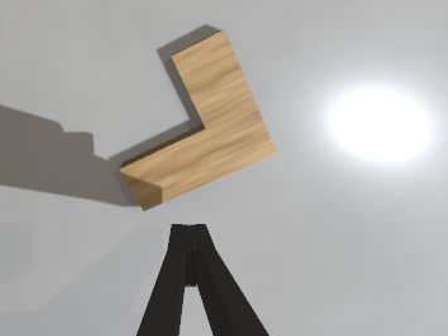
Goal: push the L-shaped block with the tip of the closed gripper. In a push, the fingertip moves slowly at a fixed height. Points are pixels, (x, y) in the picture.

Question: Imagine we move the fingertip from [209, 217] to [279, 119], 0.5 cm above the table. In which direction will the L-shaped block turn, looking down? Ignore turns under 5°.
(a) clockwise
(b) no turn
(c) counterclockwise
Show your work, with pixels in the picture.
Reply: In the picture, it goes mostly up.
The center of mass is at [202, 132].
The push's line passes right of the center of mass.
Pushing up, right of the center of mass, turns it counterclockwise.
Answer: c
